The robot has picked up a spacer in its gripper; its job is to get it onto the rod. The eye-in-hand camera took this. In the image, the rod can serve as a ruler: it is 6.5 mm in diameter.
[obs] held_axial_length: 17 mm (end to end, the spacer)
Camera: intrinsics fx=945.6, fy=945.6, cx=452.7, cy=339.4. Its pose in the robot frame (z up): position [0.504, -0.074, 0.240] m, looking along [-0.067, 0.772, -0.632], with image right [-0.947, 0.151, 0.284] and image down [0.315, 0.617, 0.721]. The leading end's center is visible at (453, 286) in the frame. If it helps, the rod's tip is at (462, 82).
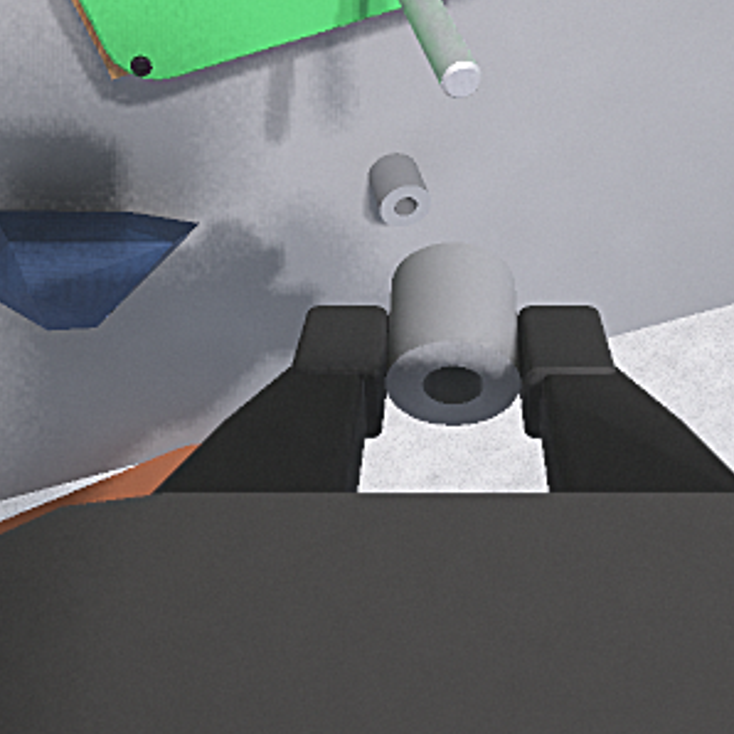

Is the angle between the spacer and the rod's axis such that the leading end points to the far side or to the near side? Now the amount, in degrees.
6° to the far side
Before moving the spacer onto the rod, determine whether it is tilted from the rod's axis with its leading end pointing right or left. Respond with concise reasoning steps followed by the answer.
Leading end at (453, 286)
10 mm back along its center line: (453, 342)
If it were straight, that would be at (475, 340)
The difference has a component of 20.8 px left
At about 7.82 px/mm, that's 20.8 / 7.82 = 2.7 mm
Its tail end leans asin(2.7 / 10) = 16° that way, so its leading end points right
Answer: Right
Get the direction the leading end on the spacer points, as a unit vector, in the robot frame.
[-0.28, 0.05, -0.96]
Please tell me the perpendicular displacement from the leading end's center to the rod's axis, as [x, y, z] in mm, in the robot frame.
[-12.6, -6.4, 0.0]
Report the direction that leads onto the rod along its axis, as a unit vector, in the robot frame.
[0.00, 0.00, -1.00]
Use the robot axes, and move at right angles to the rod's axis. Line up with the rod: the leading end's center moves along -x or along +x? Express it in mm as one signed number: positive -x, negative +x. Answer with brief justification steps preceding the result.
Move right ≈ 13.6 mm, along [-0.98, -0.19, 0.00]
Move to the far side ≈ -4.0 mm, along [-0.19, 0.98, 0.00]
x: 13.6 × -0.98 + -4.0 × -0.19 = -12.6 mm
Answer: 12.6
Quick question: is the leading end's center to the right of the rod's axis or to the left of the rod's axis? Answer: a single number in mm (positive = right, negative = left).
-13.6
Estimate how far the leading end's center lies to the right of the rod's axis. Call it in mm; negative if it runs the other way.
-13.6
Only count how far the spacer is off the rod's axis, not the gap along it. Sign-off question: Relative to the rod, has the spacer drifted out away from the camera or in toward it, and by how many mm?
Out away from the camera, 4.0 mm
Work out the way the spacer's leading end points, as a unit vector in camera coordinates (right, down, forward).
[0.00, -0.75, 0.66]
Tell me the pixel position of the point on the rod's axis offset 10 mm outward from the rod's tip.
(482, 120)
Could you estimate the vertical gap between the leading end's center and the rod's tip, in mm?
33.5
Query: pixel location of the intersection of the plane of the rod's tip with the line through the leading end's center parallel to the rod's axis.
(392, 140)
